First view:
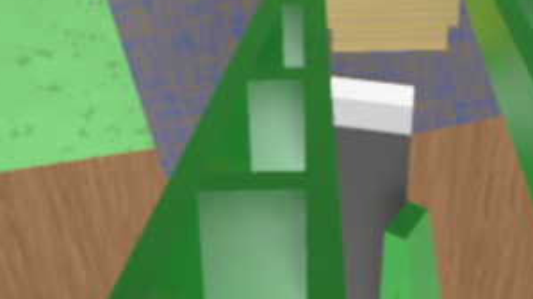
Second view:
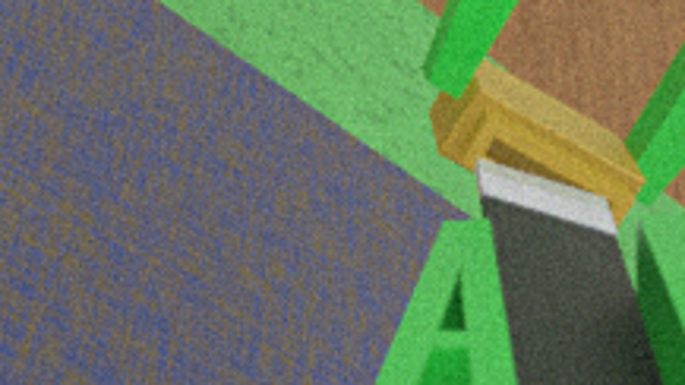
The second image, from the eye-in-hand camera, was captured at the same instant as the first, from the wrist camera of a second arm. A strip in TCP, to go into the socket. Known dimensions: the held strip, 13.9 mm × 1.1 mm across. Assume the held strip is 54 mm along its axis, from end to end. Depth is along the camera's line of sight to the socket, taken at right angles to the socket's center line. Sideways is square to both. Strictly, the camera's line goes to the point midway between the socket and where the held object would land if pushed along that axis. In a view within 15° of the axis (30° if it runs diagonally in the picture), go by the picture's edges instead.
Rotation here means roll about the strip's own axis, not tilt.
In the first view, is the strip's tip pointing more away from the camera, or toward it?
Toward
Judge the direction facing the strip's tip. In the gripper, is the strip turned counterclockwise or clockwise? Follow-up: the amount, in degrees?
20° counterclockwise
